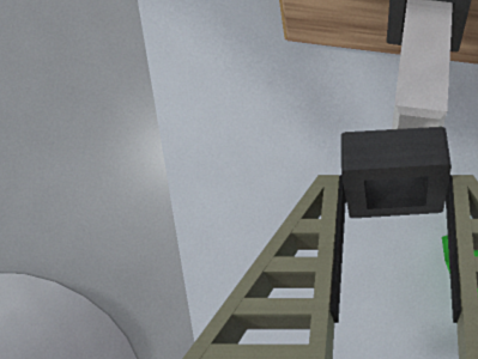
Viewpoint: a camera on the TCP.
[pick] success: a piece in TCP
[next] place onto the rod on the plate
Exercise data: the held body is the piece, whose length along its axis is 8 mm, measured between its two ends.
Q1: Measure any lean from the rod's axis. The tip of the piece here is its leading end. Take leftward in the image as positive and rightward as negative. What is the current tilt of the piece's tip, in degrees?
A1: 9.3°

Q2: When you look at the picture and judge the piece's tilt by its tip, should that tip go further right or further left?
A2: The tip should go further right.

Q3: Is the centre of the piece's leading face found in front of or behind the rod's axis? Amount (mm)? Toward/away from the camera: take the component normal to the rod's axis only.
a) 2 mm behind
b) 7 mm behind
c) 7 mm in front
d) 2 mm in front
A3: d

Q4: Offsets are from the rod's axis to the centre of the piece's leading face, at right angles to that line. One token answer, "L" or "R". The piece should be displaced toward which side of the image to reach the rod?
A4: R

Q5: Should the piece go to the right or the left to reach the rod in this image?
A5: The right

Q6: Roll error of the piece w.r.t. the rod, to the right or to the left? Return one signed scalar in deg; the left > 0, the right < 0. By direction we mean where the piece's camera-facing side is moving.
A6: 4.3

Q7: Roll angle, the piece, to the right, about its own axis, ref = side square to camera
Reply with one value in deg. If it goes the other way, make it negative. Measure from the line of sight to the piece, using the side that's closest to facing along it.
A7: 2.2
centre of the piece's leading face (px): [393, 156]
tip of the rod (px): [417, 129]
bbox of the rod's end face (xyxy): [396, 114, 439, 143]
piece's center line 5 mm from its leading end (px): [395, 178]
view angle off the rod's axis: 52.2°
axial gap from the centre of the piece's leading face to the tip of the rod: 9 mm
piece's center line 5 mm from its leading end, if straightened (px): [391, 178]
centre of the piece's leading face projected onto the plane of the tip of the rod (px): [397, 120]
